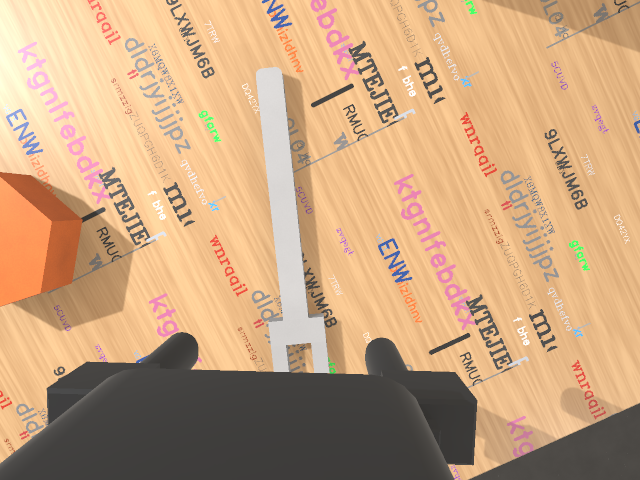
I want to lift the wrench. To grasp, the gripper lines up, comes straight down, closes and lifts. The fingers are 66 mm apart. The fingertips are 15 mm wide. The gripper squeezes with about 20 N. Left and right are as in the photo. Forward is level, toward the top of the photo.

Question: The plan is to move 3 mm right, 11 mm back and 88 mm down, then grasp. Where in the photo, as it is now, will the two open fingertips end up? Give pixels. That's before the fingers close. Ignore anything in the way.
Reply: (247, 319) and (355, 322)

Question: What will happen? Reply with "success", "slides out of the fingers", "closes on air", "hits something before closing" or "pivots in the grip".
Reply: success

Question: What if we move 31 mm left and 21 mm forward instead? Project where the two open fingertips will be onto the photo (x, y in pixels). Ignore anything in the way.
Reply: (118, 299) and (286, 303)

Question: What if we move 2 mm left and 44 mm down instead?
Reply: (221, 321) and (353, 324)

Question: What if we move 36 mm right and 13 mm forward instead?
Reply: (289, 319) and (457, 324)

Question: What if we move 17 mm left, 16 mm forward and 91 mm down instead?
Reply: (214, 274) and (322, 276)
